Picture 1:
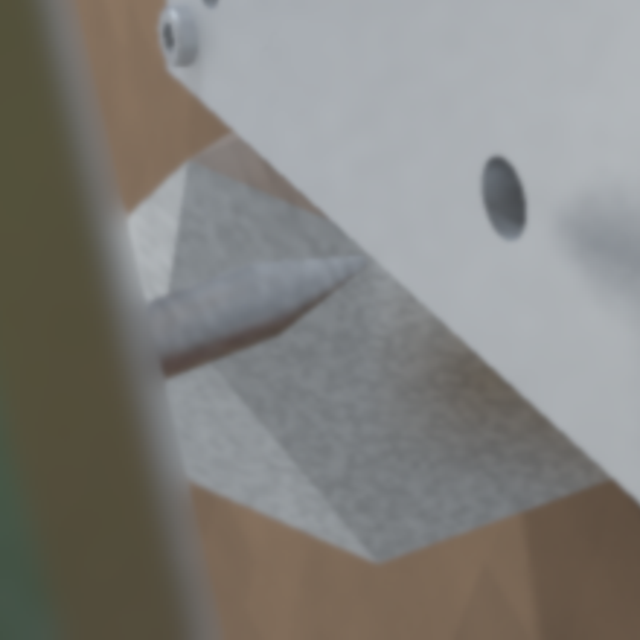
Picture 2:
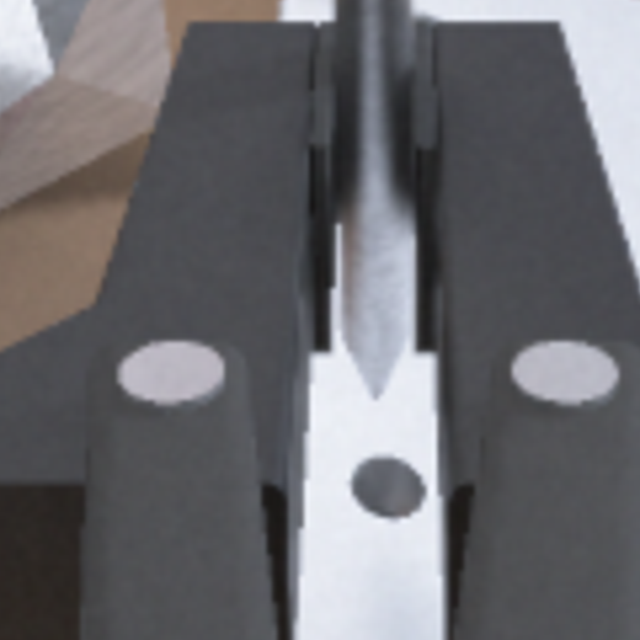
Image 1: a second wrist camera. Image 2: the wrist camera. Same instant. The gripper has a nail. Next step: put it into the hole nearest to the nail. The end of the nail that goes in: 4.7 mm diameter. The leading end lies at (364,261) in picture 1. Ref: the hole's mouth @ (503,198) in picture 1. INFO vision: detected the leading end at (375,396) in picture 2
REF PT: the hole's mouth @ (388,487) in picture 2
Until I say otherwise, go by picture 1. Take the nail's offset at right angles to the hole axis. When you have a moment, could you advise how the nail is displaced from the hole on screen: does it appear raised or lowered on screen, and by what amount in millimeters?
Lowered, 2.5 mm
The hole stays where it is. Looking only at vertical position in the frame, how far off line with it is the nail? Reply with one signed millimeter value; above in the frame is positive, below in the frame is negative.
-2.5 mm
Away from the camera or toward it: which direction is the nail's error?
Away from the camera.
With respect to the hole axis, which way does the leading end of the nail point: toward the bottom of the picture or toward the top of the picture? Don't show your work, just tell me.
Up
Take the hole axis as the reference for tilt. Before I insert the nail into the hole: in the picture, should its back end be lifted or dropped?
Lifted
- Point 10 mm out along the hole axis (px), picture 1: (357,221)
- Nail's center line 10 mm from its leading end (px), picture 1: (220,316)
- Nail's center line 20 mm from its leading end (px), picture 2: (374,198)
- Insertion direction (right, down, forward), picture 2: [-0.18, 0.77, 0.61]
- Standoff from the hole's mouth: 9.7 mm
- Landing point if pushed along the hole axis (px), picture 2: (351,484)
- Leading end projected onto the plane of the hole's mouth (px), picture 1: (504,238)
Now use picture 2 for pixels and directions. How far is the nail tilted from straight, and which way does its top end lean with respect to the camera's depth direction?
5 degrees, top end toward the camera
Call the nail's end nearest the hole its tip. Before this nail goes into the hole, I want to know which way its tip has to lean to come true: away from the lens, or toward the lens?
Toward the lens
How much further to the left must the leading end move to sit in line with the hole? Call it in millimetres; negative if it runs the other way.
-2.6
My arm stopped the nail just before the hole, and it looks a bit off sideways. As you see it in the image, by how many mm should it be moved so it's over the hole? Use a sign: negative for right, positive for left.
-2.6 mm
